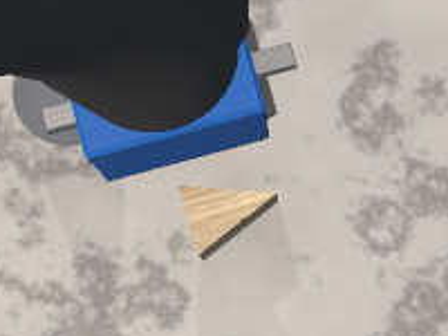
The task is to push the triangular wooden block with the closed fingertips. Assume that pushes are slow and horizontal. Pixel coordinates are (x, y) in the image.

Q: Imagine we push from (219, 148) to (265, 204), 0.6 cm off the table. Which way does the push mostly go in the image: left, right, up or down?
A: down

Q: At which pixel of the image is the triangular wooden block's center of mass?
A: (219, 215)

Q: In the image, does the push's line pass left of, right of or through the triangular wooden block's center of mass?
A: Right of it

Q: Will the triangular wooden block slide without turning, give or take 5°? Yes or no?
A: No
